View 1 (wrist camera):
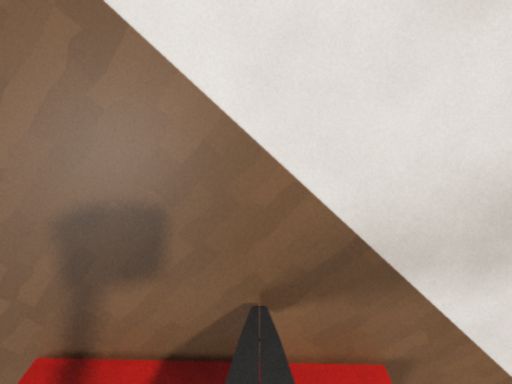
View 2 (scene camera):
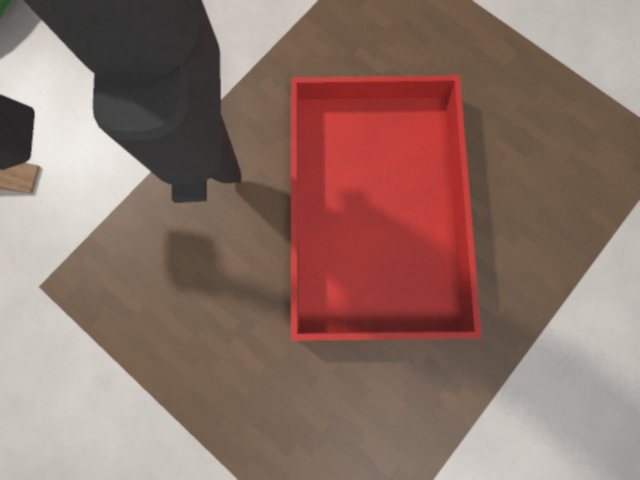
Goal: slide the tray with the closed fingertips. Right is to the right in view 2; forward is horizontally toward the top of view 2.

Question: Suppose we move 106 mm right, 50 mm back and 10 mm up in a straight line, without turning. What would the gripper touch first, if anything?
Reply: The tray
